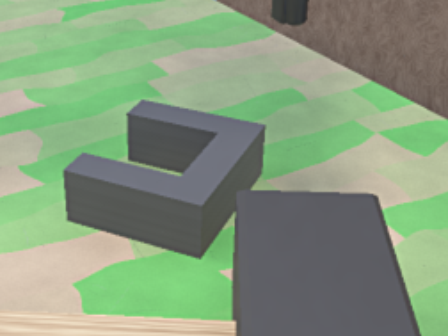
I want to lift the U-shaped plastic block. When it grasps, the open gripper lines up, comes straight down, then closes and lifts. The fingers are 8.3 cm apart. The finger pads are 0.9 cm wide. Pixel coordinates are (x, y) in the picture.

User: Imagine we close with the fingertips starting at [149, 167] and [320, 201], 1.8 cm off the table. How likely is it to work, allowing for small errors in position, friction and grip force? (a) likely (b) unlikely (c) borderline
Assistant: a
